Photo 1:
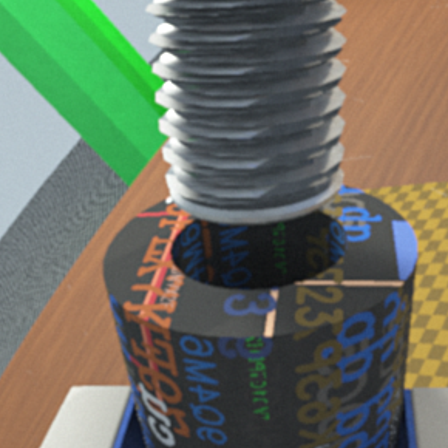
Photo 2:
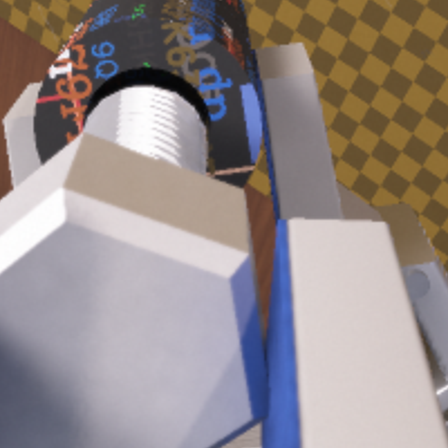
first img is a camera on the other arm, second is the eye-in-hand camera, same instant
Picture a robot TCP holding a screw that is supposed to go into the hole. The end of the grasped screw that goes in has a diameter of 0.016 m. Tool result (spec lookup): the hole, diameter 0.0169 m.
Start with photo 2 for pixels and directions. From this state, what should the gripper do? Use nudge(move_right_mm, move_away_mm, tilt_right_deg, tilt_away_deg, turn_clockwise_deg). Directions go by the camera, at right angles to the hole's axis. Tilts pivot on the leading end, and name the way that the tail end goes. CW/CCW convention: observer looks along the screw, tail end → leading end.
nudge(-0.1, 0.0, 0, 0, 0)
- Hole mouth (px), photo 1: [258, 240]
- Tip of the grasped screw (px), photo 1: [256, 187]
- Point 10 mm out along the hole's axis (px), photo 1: [252, 143]
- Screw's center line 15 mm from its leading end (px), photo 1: [247, 25]
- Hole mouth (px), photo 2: [146, 130]
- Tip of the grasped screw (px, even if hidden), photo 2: [144, 144]
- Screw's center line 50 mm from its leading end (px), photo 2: [103, 353]
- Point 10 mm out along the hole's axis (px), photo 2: [141, 156]
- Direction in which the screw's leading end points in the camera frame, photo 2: [-0.01, -0.44, 0.90]
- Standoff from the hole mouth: 5.7 mm
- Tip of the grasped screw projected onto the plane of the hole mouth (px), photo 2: [147, 130]
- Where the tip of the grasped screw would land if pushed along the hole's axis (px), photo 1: [259, 240]
